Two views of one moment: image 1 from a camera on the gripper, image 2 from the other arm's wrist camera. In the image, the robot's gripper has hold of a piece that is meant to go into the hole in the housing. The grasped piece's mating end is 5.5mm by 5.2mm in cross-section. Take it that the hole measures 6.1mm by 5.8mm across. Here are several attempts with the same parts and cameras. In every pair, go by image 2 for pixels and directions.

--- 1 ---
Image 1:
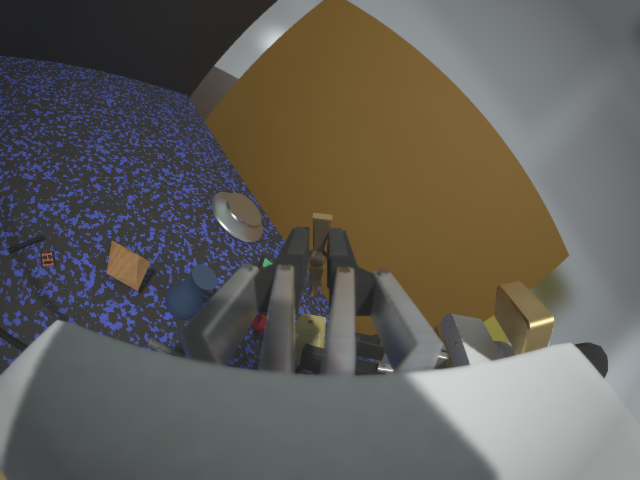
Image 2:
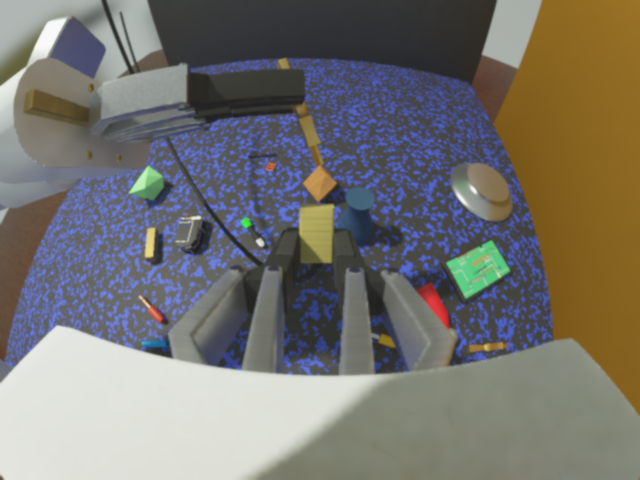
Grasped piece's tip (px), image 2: [320, 164]
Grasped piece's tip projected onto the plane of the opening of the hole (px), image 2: [319, 205]

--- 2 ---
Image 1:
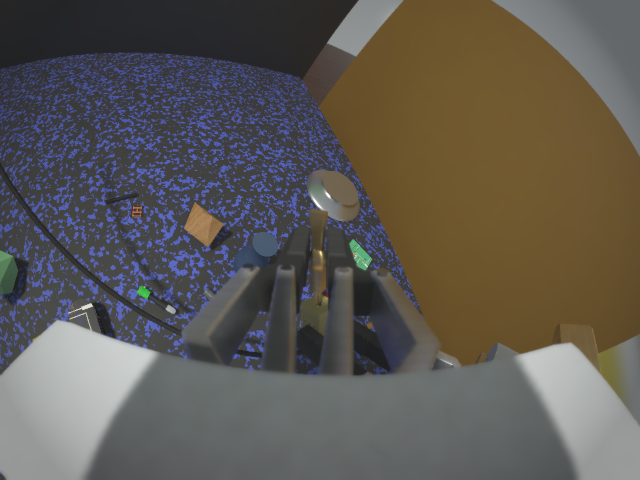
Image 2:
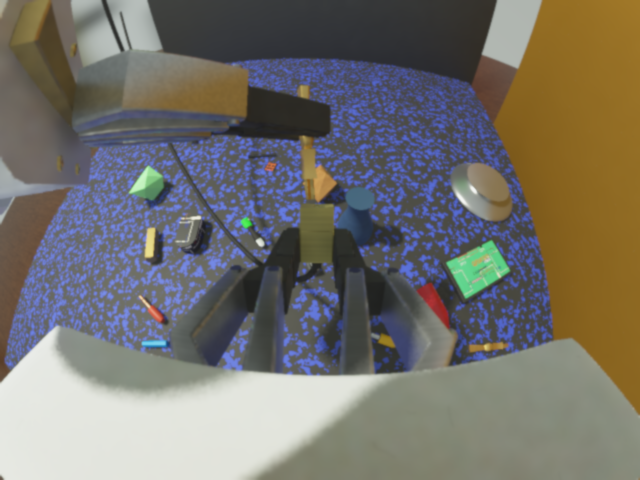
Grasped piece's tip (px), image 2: [310, 199]
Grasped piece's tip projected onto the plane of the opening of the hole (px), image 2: [310, 206]
